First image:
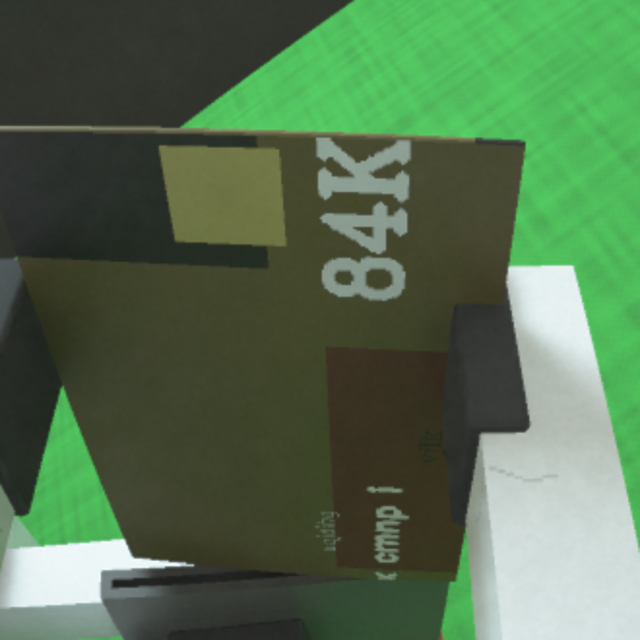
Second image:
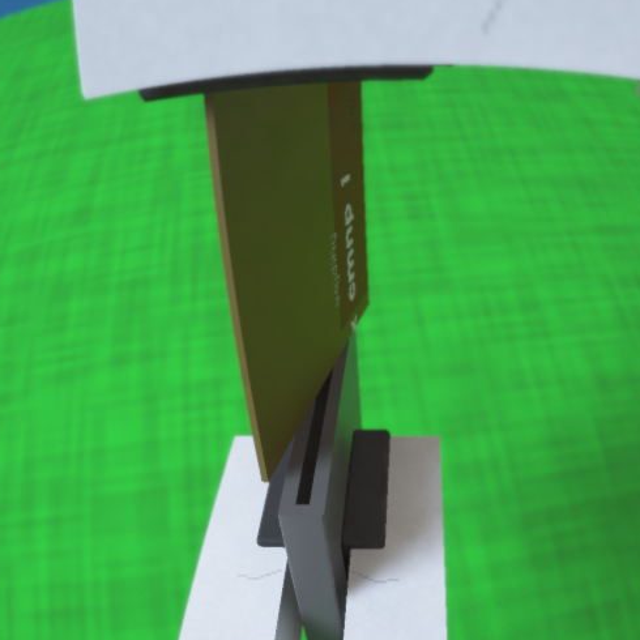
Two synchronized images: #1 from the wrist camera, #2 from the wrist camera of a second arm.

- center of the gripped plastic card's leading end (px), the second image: (326, 373)

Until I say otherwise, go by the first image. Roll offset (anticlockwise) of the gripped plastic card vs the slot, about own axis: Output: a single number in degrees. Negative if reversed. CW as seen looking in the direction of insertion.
-11

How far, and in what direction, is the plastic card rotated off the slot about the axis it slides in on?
11 degrees clockwise
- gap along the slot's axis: 0.0 cm
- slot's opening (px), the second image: (324, 383)
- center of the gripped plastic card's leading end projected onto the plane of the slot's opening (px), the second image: (327, 374)
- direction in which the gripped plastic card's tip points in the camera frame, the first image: [0.00, 0.74, 0.67]
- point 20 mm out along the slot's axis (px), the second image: (313, 260)
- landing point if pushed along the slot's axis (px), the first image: (291, 571)
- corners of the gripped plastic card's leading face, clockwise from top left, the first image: (141, 554), (447, 577), (447, 582), (140, 559)
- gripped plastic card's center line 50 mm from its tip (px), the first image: (264, 378)
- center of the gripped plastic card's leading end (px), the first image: (291, 571)
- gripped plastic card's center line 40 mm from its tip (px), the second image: (307, 114)
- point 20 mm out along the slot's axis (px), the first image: (263, 510)
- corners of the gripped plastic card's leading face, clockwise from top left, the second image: (363, 307), (367, 307), (272, 476), (266, 476)

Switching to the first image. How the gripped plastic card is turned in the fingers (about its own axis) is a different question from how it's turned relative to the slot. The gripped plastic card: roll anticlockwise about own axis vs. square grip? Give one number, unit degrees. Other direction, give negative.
-4

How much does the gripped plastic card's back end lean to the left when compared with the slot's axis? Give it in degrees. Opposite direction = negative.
0
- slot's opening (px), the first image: (274, 573)
